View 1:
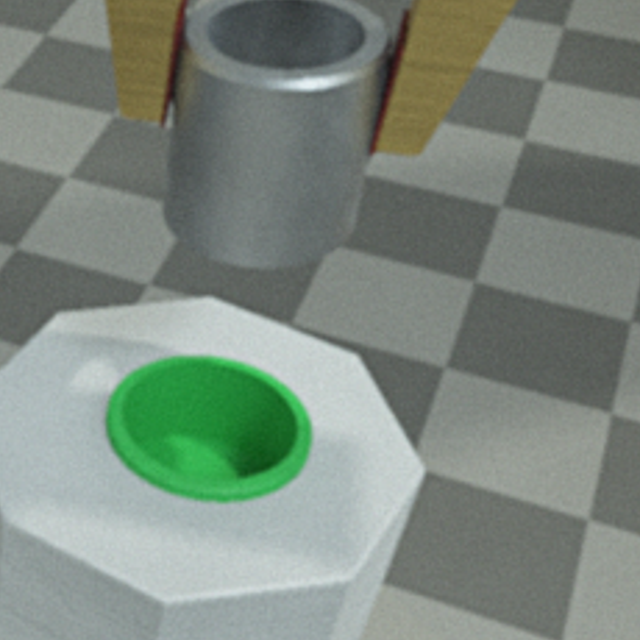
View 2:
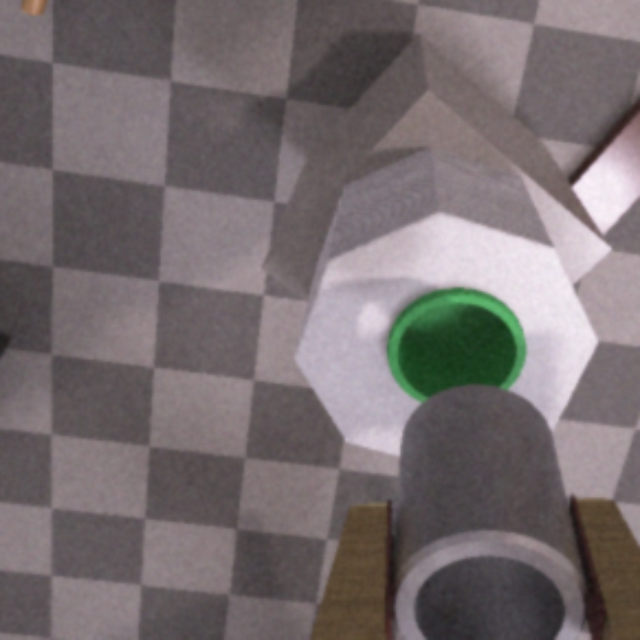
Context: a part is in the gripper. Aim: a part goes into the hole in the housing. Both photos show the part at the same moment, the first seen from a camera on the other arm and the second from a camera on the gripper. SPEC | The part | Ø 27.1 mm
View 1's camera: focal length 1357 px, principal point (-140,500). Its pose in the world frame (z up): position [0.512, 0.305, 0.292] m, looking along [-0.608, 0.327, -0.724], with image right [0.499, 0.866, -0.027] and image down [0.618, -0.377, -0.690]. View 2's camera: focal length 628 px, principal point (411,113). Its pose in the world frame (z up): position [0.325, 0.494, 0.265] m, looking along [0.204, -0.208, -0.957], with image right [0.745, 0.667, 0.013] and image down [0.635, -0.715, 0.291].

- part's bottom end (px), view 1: (257,212)
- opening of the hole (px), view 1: (209,418)
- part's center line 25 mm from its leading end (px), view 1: (281,52)
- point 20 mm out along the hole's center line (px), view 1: (230,321)
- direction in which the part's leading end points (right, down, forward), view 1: [0.08, 0.70, 0.71]
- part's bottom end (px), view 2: (476,447)
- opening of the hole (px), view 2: (457,354)
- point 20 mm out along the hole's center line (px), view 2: (465,419)
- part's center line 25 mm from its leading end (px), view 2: (487,590)
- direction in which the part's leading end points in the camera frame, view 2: [0.04, -0.29, 0.96]
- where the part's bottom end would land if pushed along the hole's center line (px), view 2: (459,328)
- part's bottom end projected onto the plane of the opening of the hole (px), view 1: (218,390)

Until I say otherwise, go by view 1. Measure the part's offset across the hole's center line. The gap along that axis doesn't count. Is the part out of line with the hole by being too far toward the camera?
No

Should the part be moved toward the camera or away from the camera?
toward the camera

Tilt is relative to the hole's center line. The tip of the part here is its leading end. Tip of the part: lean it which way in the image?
Left
